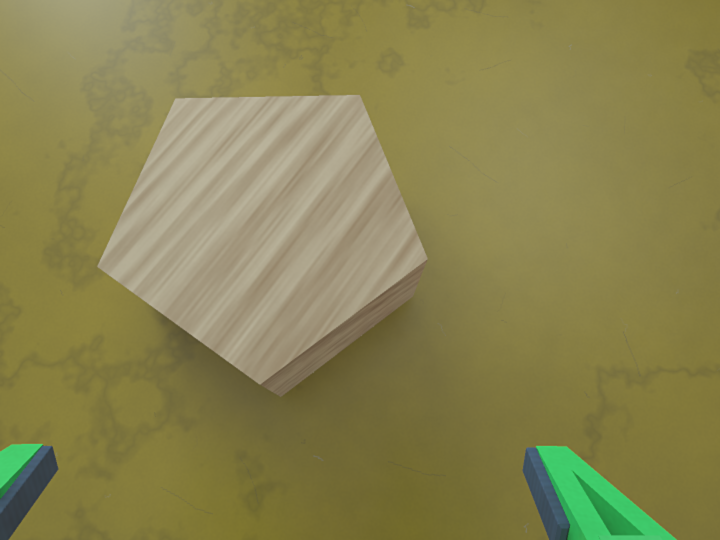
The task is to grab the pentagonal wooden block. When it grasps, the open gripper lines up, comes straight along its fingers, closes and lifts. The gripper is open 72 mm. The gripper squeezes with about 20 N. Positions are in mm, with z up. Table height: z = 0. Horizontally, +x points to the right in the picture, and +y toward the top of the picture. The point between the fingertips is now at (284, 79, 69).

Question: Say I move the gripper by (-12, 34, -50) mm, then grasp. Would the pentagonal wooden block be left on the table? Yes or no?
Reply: Yes

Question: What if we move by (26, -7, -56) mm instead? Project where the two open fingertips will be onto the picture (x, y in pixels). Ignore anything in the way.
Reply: (273, 480) and (562, 481)

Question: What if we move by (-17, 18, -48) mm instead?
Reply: (102, 374) and (392, 375)
